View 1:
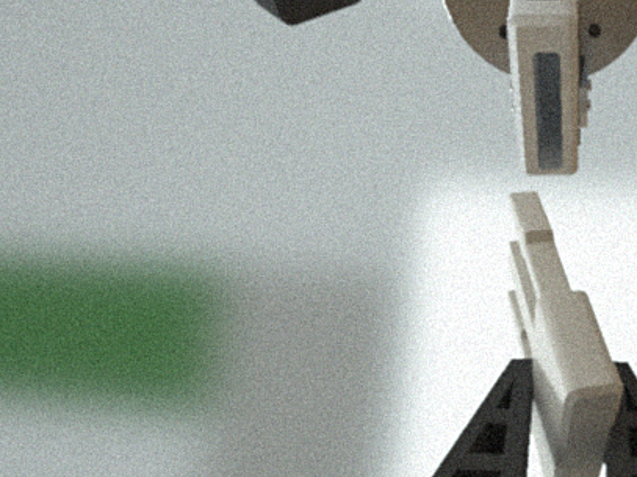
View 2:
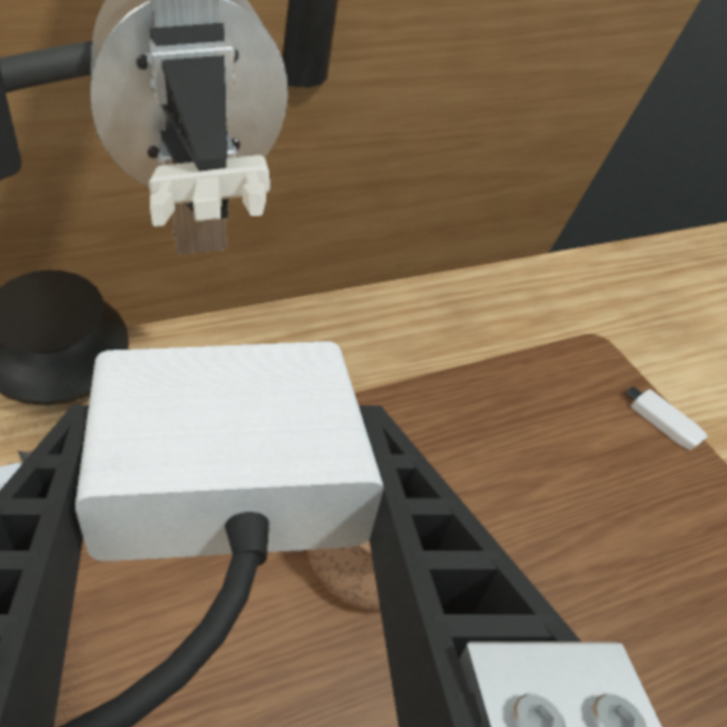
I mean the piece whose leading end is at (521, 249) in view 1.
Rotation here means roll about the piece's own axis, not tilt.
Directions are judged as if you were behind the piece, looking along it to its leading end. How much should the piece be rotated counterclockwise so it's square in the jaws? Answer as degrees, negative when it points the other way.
4
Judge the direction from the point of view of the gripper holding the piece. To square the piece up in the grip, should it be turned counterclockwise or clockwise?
Counterclockwise
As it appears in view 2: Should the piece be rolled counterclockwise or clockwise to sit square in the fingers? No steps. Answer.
Clockwise
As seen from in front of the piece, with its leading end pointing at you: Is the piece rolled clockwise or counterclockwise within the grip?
Counterclockwise
